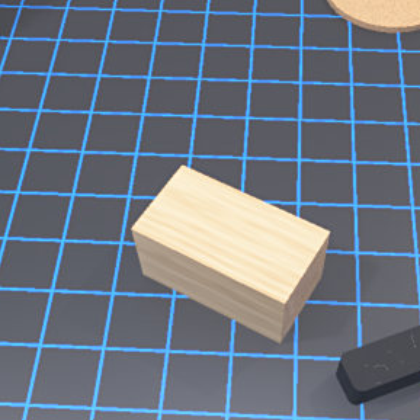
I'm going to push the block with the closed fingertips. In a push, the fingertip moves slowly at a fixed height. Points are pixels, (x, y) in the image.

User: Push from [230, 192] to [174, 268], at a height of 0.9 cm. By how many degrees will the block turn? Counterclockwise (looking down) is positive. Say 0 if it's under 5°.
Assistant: 55
